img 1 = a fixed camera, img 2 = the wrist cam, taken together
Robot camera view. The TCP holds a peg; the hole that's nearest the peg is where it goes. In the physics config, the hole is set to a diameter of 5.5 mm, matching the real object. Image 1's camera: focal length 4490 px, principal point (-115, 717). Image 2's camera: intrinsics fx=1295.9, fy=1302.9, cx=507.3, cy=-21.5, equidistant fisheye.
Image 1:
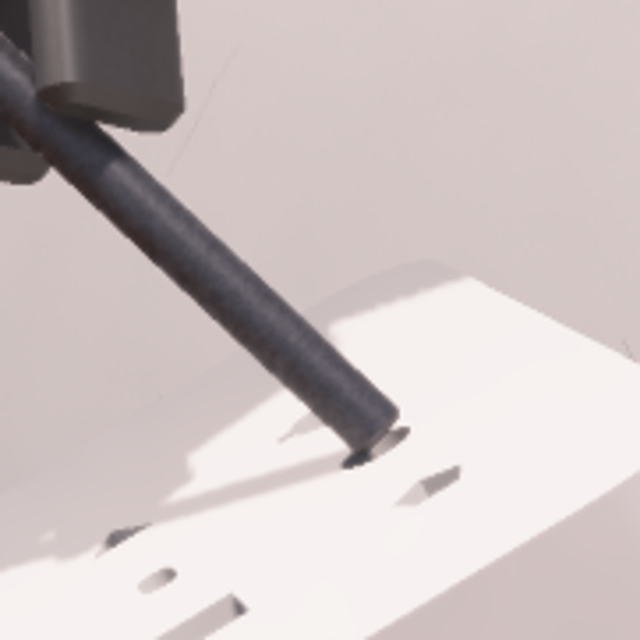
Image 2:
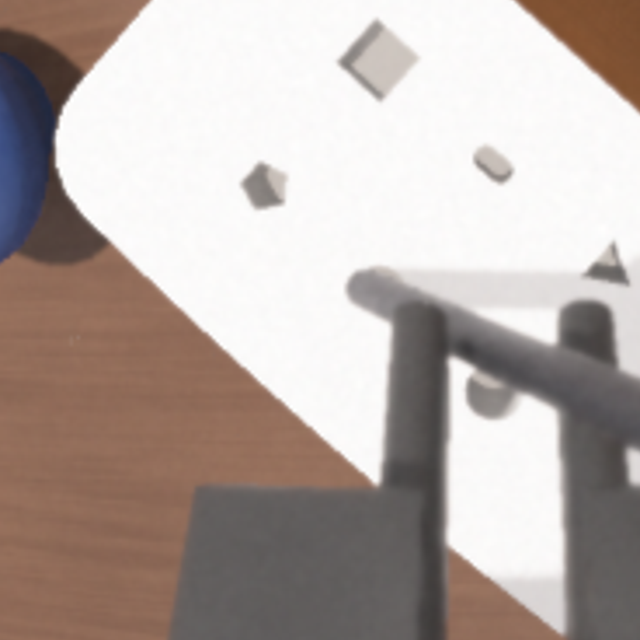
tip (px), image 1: (383, 435)
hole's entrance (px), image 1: (375, 448)
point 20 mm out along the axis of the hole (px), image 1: (235, 199)
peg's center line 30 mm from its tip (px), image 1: (66, 137)
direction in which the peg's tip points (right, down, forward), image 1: [0.72, 0.69, -0.07]
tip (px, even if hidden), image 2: (363, 287)
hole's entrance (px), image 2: (379, 291)
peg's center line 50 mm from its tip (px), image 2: (589, 392)
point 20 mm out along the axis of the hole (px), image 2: (358, 325)
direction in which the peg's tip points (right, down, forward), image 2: [-0.40, 0.08, 0.91]
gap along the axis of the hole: 0.8 mm
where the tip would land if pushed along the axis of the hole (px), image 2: (364, 286)
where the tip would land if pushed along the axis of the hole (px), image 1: (388, 446)

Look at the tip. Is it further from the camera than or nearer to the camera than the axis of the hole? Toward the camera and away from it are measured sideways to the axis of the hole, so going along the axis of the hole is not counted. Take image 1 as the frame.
nearer

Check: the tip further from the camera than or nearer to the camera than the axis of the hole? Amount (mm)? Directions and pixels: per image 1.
nearer, 1.4 mm

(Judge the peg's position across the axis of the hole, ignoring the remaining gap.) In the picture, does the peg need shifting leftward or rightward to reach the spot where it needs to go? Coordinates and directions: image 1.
It needs shifting leftward.

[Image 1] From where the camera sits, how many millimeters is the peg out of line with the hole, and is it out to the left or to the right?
0.8 mm, to the right

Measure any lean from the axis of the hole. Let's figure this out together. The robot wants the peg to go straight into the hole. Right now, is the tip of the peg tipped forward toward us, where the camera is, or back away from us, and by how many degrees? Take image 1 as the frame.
Forward toward us, 16 degrees.

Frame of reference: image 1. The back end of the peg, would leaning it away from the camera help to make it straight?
No
